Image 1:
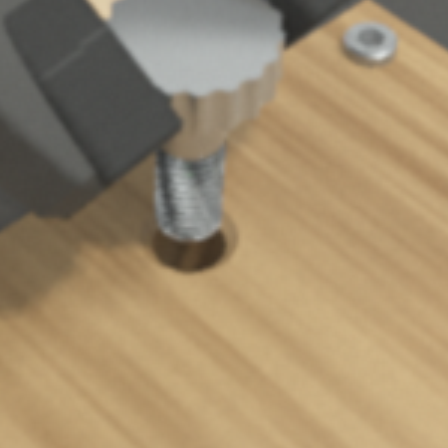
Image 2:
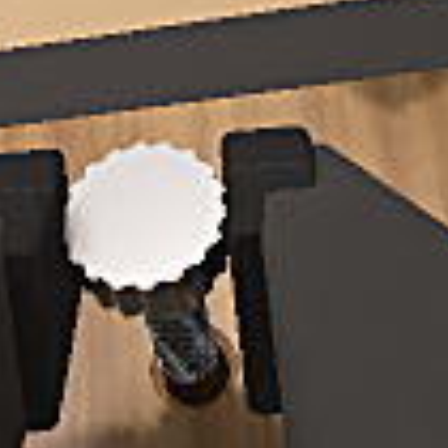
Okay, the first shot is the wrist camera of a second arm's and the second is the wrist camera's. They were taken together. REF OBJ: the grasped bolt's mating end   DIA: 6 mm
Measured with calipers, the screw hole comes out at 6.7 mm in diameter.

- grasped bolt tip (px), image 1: (188, 216)
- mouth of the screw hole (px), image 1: (189, 236)
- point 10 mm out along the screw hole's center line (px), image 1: (189, 157)
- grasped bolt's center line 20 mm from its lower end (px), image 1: (192, 55)
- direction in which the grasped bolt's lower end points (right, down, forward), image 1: [0.00, 0.72, 0.70]
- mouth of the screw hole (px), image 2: (194, 367)
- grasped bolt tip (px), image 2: (189, 353)
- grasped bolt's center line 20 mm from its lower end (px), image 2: (148, 231)
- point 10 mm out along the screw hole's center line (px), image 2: (173, 314)
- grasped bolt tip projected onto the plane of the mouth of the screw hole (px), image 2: (194, 367)
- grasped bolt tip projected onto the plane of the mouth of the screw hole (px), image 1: (188, 236)
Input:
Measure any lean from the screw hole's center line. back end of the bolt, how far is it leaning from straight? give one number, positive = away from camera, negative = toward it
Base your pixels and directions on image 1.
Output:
-2°
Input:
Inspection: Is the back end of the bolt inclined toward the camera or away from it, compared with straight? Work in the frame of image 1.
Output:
The back end is inclined 2° toward the camera.
